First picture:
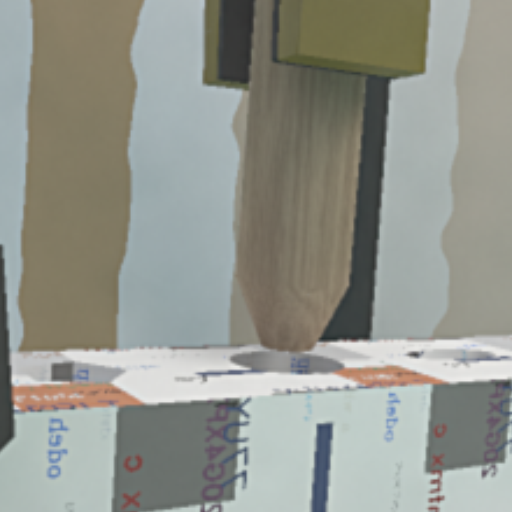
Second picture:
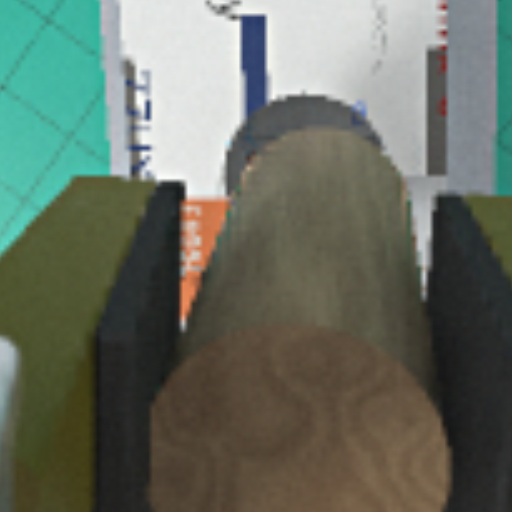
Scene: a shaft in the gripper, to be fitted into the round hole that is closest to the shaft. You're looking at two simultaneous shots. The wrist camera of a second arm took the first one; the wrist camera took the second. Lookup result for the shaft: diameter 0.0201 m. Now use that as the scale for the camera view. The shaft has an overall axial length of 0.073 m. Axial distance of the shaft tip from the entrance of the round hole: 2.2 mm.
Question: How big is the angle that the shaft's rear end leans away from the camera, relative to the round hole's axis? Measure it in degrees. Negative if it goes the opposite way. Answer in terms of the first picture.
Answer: 0
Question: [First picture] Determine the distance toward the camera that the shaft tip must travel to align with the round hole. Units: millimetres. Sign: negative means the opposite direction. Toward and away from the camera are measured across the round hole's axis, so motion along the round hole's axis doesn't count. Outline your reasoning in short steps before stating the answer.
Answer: The first picture: tip at [287, 347], round hole at [287, 362]
The second picture: tip at [323, 188], round hole at [305, 175]
Let g be the gap along the axis, d the offset away from the first picture's camera, and s the offset to the right in the first picture
s ≈ -0.2 mm
In the first picture it looks 2.6 mm out along the axis: 0.98 g + 0.19 d = 2.6
In the second picture it looks 2.4 mm across the axis (right is positive): 0.94 d - 0.35 s = 2.4
Solving: g = 2.2 mm, d = 2.5 mm
=> 2.5
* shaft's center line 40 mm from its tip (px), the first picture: [304, 122]
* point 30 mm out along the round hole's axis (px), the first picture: [299, 191]
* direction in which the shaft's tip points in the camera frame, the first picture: [-0.08, 0.99, 0.09]
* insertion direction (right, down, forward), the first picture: [-0.08, 0.99, 0.09]
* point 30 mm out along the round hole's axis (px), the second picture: [294, 244]
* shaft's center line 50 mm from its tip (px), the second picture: [307, 338]
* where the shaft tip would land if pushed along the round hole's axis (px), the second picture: [324, 183]
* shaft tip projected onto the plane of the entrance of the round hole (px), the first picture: [286, 359]
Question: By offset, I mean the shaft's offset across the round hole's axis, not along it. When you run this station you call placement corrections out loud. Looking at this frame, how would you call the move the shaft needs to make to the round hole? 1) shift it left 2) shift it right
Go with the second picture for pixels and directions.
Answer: 1
